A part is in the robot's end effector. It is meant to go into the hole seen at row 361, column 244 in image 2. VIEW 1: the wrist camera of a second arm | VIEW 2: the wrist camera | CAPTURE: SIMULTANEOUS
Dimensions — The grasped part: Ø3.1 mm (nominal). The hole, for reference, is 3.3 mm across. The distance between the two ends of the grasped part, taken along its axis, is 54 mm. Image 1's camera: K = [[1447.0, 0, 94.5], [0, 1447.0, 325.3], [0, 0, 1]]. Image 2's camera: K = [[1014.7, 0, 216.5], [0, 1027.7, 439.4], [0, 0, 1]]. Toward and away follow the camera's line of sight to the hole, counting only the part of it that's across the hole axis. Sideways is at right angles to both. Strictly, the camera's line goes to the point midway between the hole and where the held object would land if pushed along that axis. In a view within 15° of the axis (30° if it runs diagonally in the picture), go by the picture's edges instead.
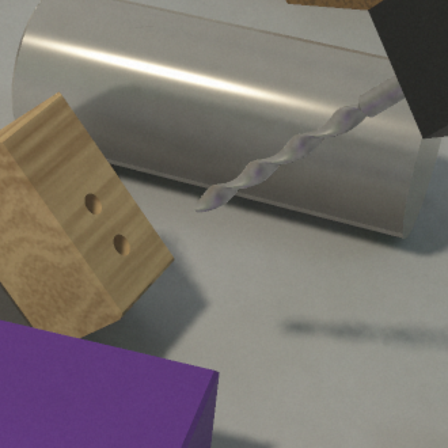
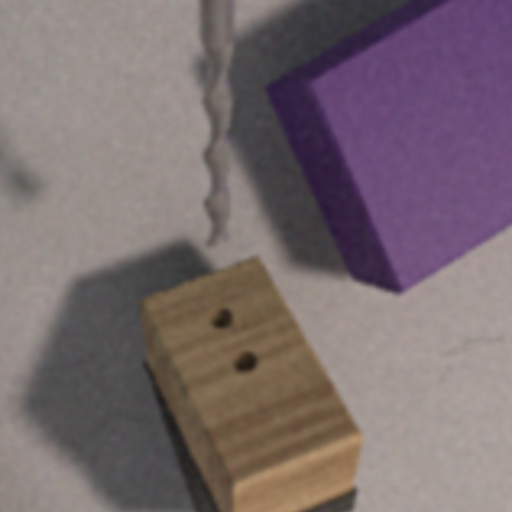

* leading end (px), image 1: (199, 205)
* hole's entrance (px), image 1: (93, 204)
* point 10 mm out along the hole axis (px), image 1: (141, 177)
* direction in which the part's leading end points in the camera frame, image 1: [-0.64, 0.35, 0.69]
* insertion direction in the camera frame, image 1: [-0.67, 0.31, 0.67]
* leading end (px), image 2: (217, 240)
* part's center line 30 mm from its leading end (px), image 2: (217, 37)
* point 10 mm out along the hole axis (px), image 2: (244, 316)
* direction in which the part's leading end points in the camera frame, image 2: [0.00, 0.43, 0.90]
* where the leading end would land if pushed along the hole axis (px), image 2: (220, 318)
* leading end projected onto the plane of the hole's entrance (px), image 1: (122, 245)

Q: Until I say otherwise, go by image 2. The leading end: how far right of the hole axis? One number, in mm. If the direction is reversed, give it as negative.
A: -3

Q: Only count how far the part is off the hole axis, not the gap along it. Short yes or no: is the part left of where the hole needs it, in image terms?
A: Yes

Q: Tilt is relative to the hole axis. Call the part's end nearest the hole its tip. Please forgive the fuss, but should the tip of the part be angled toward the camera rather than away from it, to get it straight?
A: Yes

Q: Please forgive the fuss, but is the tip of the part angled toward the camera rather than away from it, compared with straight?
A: No

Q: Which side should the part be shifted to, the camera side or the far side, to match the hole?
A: The camera side, 7 mm.

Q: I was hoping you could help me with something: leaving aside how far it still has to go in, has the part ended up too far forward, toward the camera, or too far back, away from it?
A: back

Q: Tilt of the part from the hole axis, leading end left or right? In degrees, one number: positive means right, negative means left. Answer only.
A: -1

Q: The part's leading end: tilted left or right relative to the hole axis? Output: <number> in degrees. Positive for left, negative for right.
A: +1
